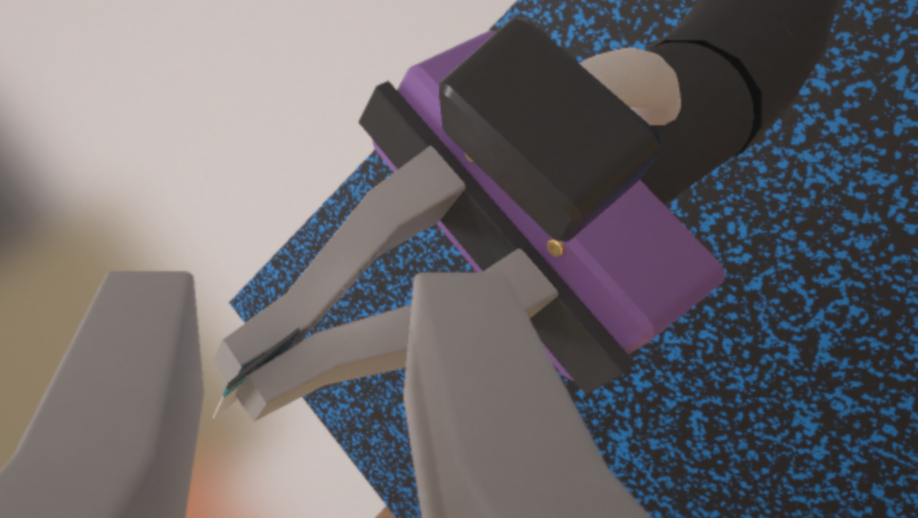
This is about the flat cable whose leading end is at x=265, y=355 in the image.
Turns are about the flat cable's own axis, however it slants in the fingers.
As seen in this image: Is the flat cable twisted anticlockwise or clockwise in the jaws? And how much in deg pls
6° anticlockwise

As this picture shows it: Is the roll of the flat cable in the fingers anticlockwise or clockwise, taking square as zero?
anticlockwise

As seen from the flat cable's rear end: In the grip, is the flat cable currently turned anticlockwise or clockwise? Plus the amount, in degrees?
6° clockwise
